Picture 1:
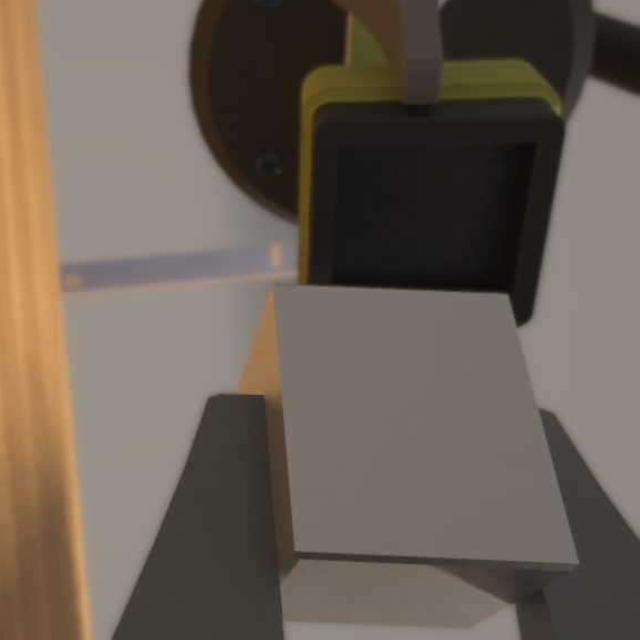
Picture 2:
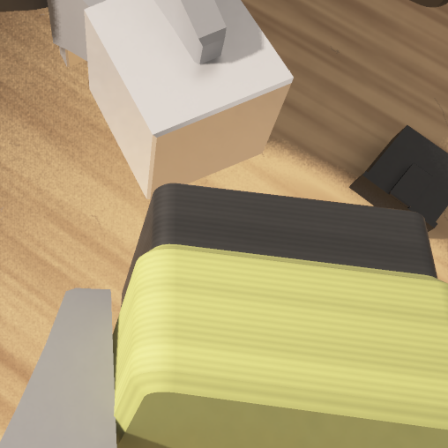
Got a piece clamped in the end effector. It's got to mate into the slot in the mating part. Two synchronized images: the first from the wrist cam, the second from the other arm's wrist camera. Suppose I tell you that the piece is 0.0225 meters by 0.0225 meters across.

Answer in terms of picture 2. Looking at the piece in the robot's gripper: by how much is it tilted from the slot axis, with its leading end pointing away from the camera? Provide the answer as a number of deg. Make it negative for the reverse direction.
15
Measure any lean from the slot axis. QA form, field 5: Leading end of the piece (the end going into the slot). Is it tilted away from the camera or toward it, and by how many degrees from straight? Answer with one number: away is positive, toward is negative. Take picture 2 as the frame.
15°
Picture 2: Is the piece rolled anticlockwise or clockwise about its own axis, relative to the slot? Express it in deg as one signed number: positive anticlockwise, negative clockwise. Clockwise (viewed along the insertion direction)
-10
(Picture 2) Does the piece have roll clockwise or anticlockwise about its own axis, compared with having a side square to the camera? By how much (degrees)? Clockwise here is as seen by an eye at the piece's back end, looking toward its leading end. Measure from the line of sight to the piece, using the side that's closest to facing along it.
20 degrees anticlockwise
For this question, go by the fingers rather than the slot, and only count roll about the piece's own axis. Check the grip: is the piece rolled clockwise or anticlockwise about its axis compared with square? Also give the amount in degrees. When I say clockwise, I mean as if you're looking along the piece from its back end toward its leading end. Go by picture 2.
0 degrees
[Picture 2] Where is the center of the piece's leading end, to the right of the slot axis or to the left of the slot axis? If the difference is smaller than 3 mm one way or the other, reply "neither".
left
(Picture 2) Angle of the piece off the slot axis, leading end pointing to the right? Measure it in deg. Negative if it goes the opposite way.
25
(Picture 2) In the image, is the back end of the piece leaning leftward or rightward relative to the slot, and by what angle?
Leftward, 25°
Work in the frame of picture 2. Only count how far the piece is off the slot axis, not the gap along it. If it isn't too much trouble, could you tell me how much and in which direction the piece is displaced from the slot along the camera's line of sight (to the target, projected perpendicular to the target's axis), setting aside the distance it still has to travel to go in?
8.9 mm away from the camera
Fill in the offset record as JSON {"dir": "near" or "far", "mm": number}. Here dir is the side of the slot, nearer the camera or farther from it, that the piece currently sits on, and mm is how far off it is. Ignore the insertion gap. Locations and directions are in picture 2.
{"dir": "far", "mm": 8.9}
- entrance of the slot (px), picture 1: (426,229)
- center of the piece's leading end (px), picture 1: (357,344)
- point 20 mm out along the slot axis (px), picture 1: (447,302)
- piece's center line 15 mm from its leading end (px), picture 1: (376,477)
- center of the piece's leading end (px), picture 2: (214,146)
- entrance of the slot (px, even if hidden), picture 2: (251,260)
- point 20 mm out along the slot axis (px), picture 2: (245,140)
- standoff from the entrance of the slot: 26.7 mm
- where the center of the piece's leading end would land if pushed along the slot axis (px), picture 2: (217,293)
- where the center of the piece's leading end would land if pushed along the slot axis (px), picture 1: (347,240)
